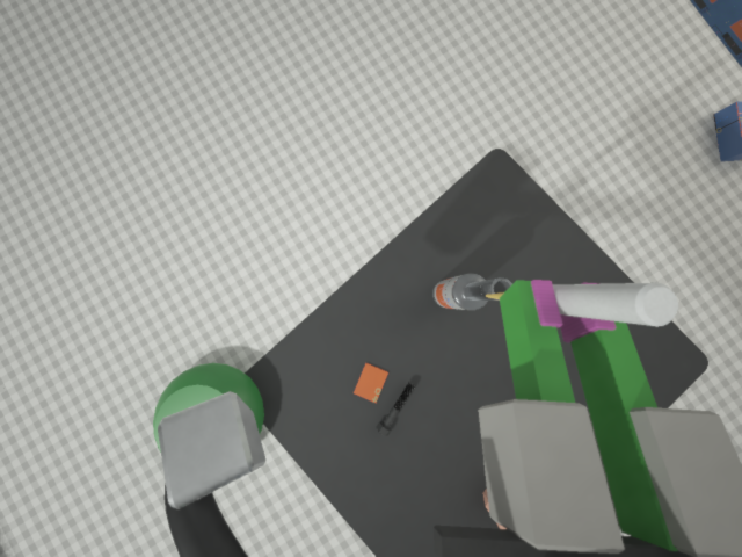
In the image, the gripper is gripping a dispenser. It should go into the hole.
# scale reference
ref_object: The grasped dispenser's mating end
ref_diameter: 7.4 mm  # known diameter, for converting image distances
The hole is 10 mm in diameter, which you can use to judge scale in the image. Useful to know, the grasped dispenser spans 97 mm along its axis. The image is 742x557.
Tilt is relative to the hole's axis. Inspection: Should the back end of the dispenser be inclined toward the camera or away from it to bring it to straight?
The back end should be inclined 2° toward the camera.

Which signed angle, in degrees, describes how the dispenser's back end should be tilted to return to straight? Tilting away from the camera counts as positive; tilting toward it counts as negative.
-2°

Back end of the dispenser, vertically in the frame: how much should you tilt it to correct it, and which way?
2°, up

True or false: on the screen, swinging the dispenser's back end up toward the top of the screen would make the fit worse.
False

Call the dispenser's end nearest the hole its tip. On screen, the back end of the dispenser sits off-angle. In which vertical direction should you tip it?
Up

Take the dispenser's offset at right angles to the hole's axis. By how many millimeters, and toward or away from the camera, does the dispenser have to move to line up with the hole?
11.6 mm away from the camera.

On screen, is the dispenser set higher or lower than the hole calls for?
lower
